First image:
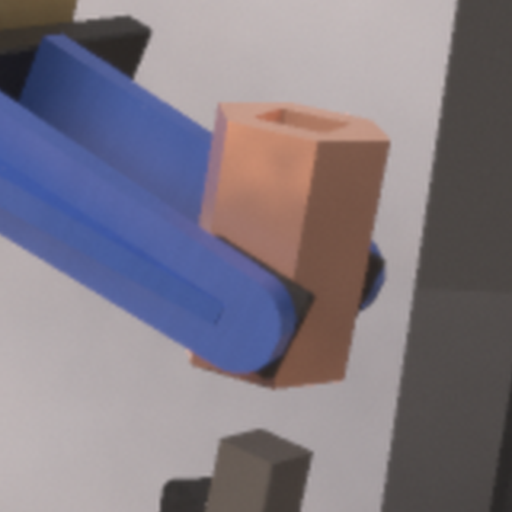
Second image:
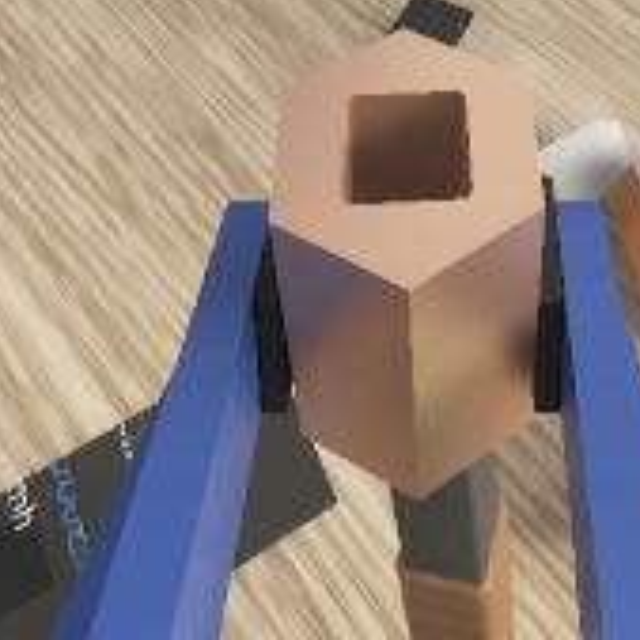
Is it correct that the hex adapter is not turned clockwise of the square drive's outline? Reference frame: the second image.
Yes
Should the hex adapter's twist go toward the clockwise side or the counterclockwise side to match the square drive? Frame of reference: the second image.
clockwise
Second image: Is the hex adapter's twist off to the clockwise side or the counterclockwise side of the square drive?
counterclockwise
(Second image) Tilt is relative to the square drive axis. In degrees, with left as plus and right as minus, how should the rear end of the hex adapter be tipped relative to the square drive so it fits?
+3°
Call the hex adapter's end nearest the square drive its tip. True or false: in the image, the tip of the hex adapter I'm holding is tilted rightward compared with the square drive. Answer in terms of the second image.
False
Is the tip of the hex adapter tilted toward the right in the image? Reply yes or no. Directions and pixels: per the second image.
no
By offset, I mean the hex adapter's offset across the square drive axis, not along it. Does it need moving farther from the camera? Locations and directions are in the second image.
Yes.
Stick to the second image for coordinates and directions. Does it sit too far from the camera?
No.
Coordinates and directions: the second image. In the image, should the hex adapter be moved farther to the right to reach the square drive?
Yes
